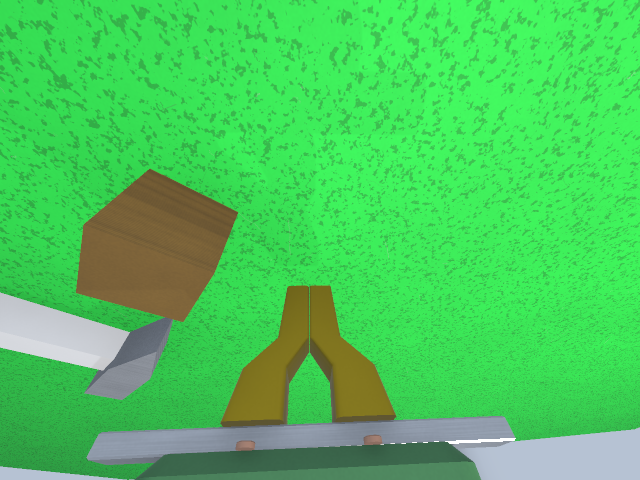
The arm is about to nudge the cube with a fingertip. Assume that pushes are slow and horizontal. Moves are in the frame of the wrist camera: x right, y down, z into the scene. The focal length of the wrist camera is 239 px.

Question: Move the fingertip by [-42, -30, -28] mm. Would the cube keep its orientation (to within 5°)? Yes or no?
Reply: No

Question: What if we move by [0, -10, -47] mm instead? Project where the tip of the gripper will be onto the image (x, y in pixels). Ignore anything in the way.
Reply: [301, 300]
